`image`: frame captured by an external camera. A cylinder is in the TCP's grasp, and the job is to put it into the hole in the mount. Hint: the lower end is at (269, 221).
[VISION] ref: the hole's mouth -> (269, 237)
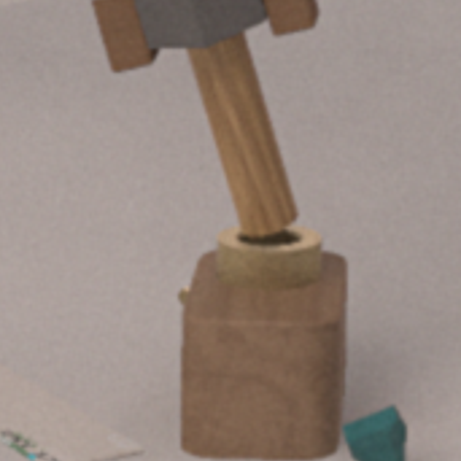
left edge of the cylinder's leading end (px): (241, 228)
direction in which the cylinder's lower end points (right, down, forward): [0.24, 0.91, 0.35]
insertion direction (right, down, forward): [-0.03, 0.98, 0.18]
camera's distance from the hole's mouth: 62.1 cm
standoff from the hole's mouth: 3.2 mm
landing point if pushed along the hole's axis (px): (269, 235)

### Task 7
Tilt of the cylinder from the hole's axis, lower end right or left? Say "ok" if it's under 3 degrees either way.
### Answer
right

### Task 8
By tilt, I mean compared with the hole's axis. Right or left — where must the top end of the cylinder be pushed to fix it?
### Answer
It must be pushed to the right.

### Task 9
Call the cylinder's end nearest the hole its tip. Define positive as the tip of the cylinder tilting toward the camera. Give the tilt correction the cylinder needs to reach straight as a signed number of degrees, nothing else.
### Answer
9

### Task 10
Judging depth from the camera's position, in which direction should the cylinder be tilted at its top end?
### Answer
Away from the camera's position
